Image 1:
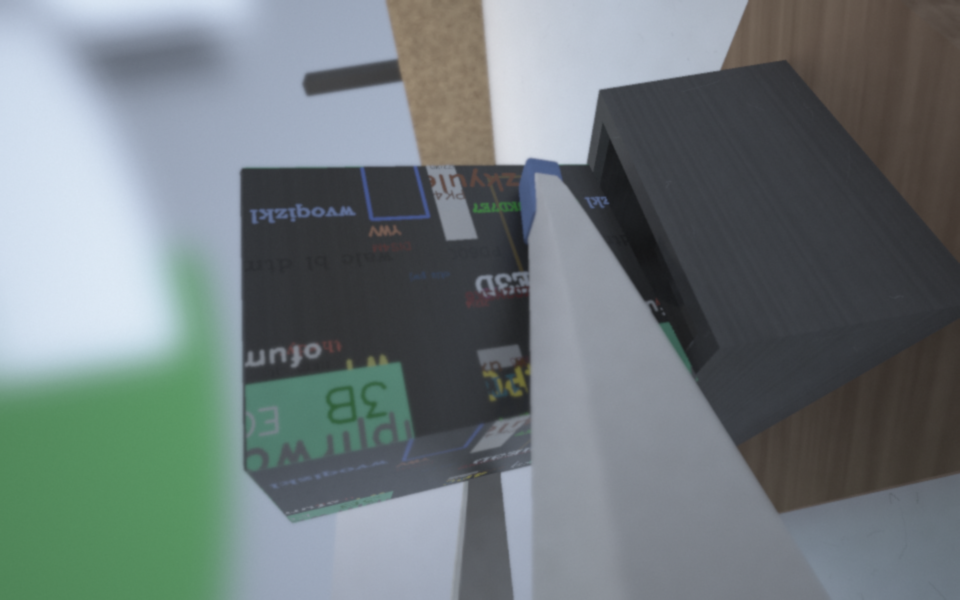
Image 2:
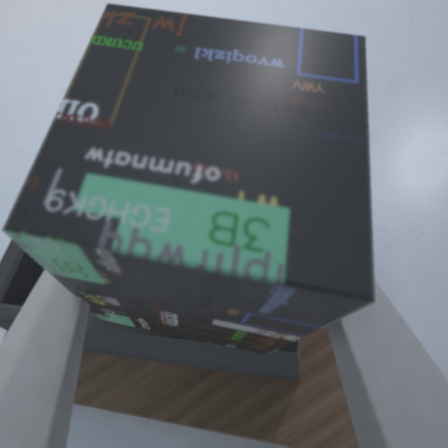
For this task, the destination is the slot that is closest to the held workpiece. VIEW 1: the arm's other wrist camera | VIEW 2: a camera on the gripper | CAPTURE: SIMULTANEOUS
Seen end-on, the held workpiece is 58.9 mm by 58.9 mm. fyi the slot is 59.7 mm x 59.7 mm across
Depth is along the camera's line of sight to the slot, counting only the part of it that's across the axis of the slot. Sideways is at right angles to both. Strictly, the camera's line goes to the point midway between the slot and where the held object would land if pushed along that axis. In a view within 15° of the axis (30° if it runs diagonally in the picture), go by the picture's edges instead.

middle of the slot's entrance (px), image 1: (617, 285)
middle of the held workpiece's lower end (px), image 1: (584, 320)
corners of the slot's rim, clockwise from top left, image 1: (603, 132), (691, 331), (629, 417), (578, 262)
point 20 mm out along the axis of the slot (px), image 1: (549, 297)
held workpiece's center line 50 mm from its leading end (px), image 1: (404, 345)
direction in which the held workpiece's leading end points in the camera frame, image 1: [0.94, -0.10, 0.32]
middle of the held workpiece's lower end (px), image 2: (197, 258)
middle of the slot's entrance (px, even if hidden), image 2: (206, 252)
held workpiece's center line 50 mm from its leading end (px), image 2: (203, 195)
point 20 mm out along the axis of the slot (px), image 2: (195, 227)
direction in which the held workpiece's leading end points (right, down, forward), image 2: [0.00, 0.45, 0.89]
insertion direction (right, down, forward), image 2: [0.27, 0.57, 0.78]
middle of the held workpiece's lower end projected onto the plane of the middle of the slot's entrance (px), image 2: (204, 272)
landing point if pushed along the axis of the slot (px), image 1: (627, 313)

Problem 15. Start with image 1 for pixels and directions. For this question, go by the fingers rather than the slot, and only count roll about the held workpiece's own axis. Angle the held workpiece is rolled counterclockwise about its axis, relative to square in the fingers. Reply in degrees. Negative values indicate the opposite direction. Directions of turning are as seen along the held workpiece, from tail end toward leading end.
-12

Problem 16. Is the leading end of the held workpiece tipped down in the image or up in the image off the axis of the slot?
down

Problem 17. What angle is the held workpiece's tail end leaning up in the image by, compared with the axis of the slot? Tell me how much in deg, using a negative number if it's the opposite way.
2

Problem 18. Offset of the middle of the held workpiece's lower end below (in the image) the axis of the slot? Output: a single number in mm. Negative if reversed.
8

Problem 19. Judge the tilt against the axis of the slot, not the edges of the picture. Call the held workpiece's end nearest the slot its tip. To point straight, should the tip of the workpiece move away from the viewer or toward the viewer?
toward

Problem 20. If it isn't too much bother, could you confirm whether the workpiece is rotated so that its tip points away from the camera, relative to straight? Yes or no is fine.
Yes

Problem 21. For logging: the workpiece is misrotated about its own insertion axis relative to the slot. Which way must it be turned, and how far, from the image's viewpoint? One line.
counterclockwise 2 degrees

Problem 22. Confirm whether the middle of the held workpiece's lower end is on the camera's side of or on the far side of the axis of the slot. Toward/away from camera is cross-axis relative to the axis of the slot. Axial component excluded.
camera's side

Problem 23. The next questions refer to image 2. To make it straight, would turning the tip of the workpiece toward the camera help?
Yes
